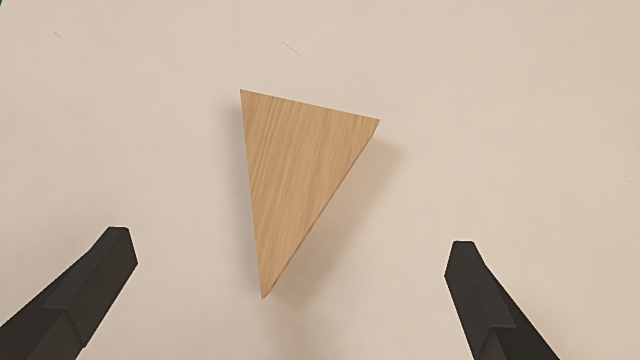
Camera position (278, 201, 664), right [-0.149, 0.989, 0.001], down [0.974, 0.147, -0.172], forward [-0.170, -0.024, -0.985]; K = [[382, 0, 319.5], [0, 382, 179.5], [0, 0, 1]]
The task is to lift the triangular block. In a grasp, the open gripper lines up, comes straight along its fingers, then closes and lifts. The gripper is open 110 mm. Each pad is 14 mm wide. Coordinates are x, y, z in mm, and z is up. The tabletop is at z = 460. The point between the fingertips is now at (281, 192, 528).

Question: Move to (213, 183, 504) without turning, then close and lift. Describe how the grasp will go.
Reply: The fingers miss it, and close on air.
